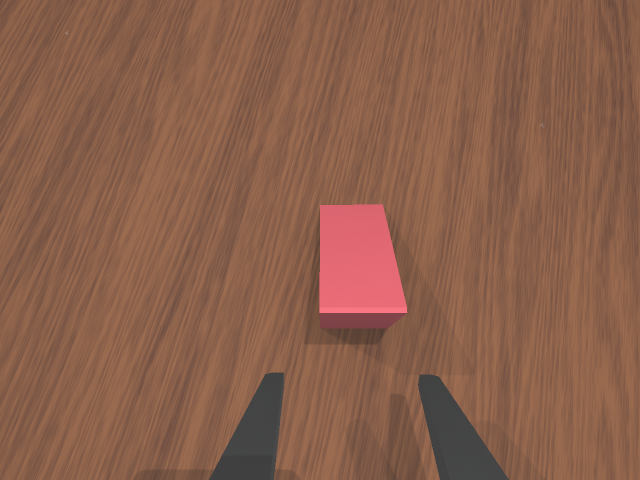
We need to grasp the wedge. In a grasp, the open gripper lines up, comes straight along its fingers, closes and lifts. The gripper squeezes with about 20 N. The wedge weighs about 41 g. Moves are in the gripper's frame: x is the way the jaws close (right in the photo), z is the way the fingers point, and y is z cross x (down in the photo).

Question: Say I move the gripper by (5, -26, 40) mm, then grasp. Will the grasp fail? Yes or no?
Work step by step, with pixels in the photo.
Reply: Open fingertips: (303, 257) and (419, 258)
Their height above the table: 29 mm
Way in: clear.
The fingers overlap it by 24 mm from their tips.
Width at the pads: 30 mm
Once gripped, the pads press on it head-on.
Weight: about 41 g
Center of mass: (355, 274)
The pads can hold that.
Answer: No

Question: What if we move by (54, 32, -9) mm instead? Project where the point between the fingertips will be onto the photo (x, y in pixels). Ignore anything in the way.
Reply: (498, 466)

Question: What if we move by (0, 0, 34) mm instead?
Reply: (347, 319)

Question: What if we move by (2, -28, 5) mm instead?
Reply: (361, 304)
